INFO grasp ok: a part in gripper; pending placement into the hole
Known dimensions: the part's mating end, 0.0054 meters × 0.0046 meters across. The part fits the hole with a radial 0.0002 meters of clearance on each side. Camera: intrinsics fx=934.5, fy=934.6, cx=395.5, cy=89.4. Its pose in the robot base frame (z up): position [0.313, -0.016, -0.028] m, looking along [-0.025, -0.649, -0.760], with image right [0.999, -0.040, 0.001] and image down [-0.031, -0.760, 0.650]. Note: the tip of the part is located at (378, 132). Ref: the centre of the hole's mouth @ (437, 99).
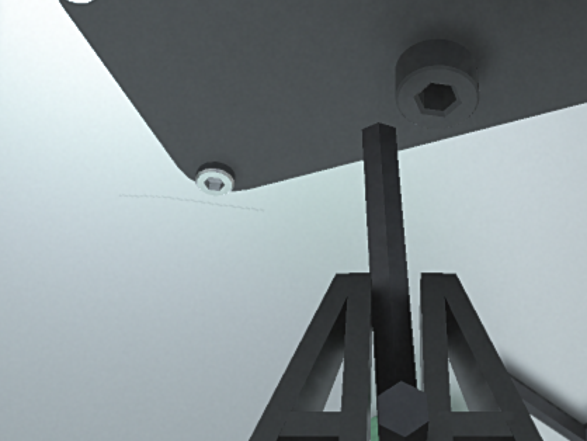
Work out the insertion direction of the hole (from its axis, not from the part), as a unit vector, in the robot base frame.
[0.00, 0.00, -1.00]

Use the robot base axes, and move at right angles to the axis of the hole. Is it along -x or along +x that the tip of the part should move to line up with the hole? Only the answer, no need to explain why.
+x

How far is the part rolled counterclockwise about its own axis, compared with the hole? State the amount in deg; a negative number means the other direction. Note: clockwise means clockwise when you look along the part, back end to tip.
-20

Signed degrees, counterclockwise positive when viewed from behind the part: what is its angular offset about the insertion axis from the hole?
-20

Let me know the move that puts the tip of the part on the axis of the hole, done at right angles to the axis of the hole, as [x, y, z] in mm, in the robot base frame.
[8.4, -1.3, 0.0]

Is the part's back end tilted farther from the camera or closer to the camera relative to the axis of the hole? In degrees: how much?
10 degrees farther

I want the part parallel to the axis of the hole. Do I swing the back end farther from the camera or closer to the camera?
closer

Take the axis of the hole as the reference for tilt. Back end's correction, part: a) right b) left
b

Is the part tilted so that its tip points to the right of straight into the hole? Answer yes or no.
no

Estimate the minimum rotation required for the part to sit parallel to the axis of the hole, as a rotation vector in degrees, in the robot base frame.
[-10, -3, 0]

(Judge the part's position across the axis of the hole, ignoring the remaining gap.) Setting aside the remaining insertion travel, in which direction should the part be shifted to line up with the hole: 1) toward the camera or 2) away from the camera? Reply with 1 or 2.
2

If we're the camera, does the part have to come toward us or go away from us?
away from us

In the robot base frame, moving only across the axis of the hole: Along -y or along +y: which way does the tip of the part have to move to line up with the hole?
-y

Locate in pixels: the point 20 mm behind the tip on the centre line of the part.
(387, 260)

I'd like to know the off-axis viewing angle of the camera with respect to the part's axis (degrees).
53

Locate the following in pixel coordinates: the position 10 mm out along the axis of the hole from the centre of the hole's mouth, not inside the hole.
(440, 147)

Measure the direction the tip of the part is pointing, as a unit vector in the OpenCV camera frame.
[-0.07, -0.77, 0.64]

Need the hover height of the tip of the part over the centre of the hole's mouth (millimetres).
8

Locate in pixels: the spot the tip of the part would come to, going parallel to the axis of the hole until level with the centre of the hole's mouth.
(379, 94)

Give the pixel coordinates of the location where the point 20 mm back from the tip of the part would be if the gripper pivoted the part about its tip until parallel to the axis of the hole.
(376, 245)
